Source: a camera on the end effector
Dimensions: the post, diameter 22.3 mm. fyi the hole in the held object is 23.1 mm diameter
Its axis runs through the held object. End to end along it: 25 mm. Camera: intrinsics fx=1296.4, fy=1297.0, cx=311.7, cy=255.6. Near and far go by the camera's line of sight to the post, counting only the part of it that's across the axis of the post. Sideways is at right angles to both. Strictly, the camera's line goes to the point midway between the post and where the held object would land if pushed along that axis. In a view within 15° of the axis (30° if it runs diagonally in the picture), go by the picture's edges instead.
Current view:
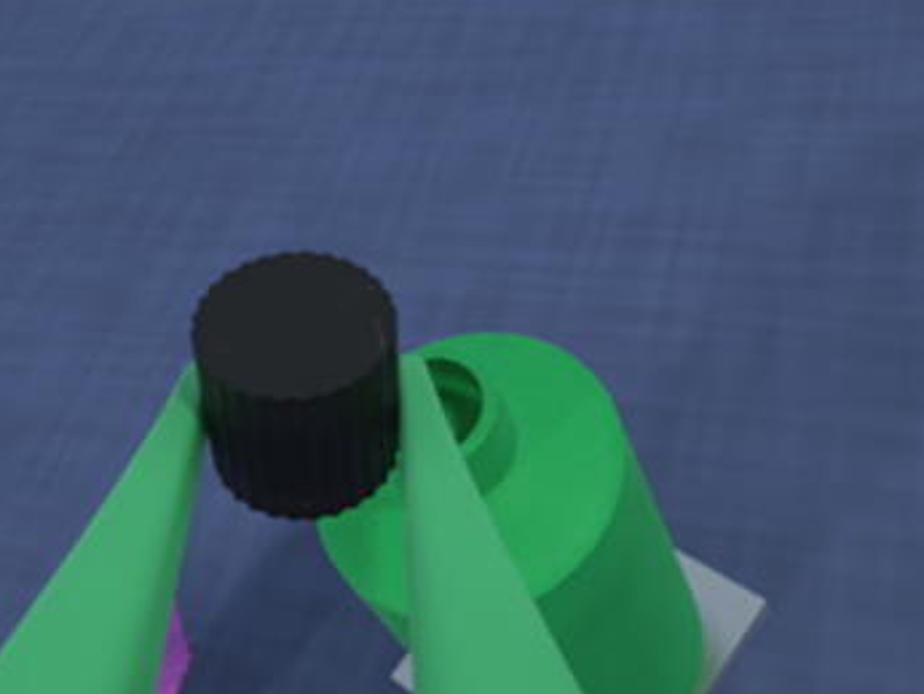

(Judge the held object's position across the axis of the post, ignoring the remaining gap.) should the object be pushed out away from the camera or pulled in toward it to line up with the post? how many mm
pushed out away from the camera, 3.8 mm

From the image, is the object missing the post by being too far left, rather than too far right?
Yes

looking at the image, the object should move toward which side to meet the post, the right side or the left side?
the right side

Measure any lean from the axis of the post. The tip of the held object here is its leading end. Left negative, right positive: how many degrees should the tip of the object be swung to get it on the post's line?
20.3°

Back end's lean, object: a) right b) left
a
